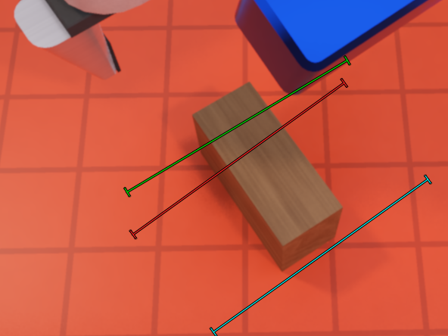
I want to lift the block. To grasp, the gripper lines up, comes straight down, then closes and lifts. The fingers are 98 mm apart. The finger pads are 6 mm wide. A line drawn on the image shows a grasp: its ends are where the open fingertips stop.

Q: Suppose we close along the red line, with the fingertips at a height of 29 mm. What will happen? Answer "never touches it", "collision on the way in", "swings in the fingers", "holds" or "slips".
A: holds
